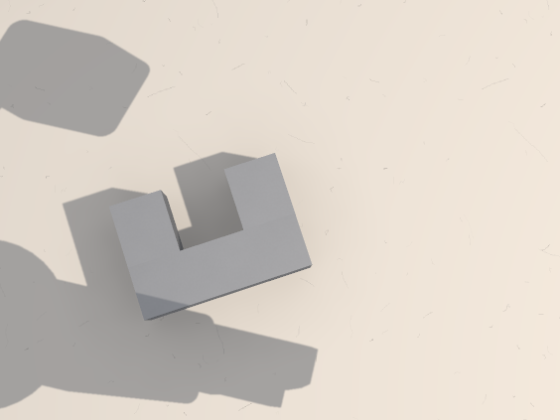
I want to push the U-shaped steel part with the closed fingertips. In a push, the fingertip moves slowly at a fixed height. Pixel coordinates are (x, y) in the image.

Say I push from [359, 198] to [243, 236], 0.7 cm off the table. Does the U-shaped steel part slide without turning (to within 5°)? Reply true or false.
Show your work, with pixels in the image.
In the image, it goes mostly left.
The center of mass is at [214, 244].
The push's line passes through the center of mass.
Pushing left, through the center of mass, slides it with almost no turn.
Answer: true
